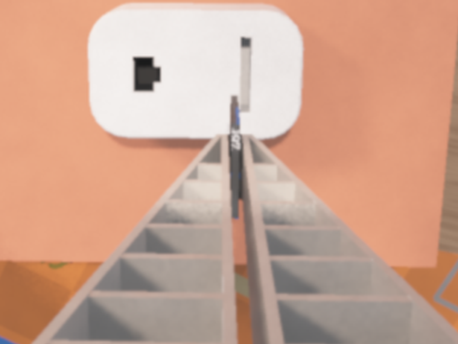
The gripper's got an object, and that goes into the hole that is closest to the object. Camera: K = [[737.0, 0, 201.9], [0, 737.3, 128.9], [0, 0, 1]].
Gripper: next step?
Shift the object 5 mm to the right and 10 mm toward the top of the picture. Then guide it straight in.
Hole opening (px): (245, 75)
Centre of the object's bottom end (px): (233, 137)
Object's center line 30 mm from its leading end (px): (235, 169)
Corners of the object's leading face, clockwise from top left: (230, 95), (237, 95), (236, 177), (228, 177)
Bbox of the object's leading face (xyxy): [228, 95, 237, 177]
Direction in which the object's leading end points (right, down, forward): [0.03, -0.25, 0.97]

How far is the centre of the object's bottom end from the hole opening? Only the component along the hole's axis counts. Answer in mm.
Hard to tell when looking along the axis: probably 26 to 52 mm. A look from the side would help.
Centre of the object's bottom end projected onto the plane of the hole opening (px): (231, 103)
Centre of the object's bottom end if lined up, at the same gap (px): (250, 102)
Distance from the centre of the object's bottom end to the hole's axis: 11 mm
